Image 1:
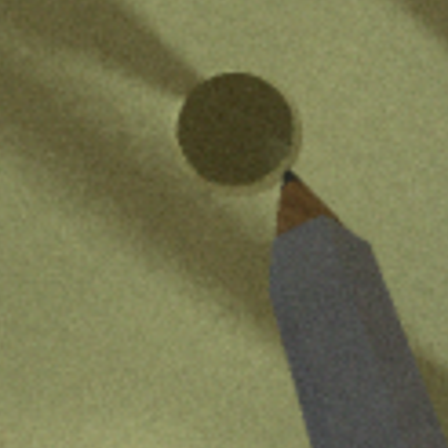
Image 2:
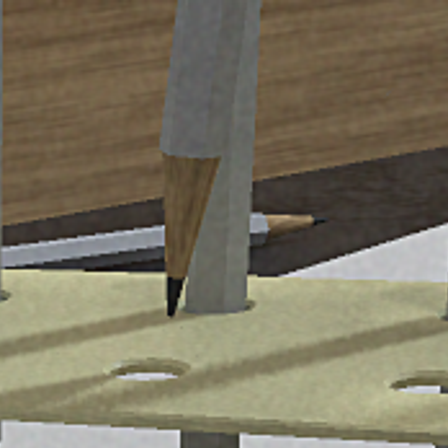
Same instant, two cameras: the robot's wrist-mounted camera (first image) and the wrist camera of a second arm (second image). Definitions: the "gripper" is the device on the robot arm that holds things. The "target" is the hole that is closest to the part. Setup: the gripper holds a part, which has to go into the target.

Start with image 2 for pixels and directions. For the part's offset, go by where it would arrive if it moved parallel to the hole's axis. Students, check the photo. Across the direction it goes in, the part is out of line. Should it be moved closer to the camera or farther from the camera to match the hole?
Closer
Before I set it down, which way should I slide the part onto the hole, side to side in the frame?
Left
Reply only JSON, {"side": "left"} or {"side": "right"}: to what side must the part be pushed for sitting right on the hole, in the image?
{"side": "left"}
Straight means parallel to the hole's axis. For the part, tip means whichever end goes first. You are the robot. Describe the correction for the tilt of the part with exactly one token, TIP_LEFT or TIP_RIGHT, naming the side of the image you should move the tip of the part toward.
TIP_RIGHT
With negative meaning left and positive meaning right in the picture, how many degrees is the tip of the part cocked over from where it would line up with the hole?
-6°
